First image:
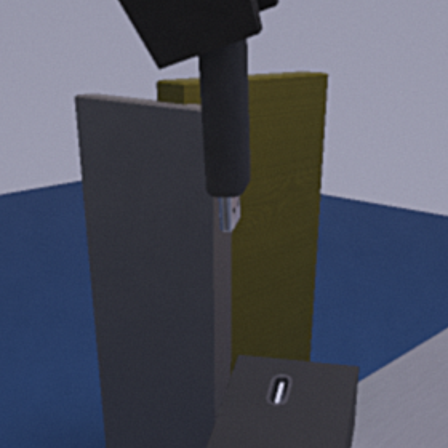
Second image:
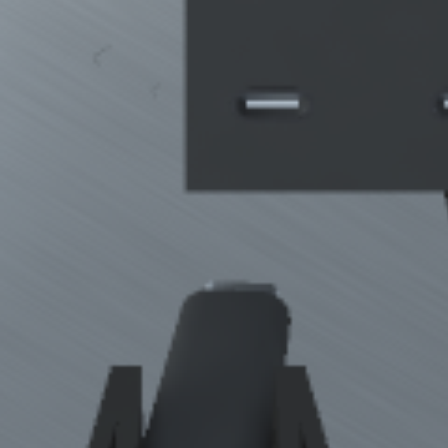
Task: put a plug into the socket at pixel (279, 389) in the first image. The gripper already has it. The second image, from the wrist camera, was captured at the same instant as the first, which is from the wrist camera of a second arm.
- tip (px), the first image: (230, 223)
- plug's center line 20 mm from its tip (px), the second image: (224, 373)
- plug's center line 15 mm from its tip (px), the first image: (226, 142)
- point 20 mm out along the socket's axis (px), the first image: (277, 313)
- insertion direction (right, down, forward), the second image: [0.01, -0.41, 0.91]
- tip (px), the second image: (241, 292)
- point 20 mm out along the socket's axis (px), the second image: (278, 157)
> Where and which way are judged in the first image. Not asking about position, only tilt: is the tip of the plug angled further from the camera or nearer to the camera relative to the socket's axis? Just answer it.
nearer
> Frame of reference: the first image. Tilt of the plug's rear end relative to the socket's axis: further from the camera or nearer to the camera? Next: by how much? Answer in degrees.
further, 6°
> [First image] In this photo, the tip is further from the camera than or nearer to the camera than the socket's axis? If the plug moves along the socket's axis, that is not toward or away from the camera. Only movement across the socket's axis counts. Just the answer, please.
further
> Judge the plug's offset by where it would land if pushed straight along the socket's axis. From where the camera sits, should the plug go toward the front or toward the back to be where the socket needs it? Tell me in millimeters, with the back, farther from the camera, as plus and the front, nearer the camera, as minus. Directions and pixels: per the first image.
-6 mm
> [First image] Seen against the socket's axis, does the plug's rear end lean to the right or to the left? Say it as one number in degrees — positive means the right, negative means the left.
+1
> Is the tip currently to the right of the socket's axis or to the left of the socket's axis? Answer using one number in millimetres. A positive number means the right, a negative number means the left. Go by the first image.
-8
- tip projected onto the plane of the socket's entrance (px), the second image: (236, 178)
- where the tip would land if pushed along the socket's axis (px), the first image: (240, 372)
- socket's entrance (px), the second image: (272, 104)
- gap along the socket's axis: 36 mm
